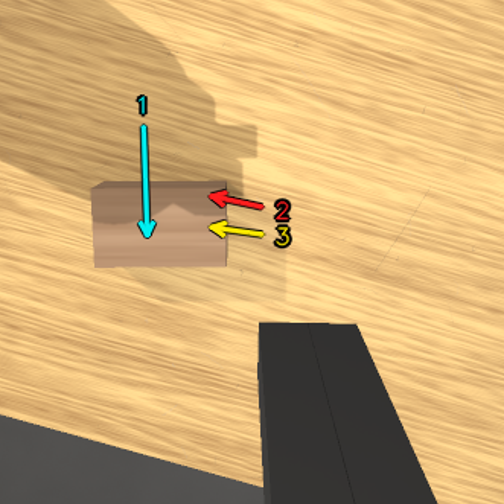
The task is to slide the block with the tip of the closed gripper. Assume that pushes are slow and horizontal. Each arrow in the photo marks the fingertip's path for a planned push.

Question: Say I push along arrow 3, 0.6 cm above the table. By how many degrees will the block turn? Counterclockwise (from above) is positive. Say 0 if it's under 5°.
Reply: 0
